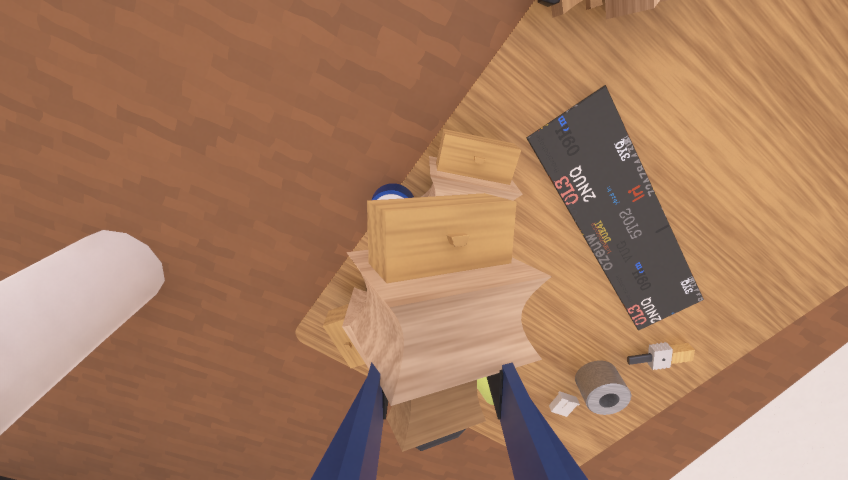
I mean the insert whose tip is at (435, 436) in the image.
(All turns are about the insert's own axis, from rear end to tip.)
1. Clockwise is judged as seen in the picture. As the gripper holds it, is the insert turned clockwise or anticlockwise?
Anticlockwise

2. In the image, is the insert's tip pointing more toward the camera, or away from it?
Away

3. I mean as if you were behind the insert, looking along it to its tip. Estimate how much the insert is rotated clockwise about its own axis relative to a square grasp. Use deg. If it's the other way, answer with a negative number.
-24.5
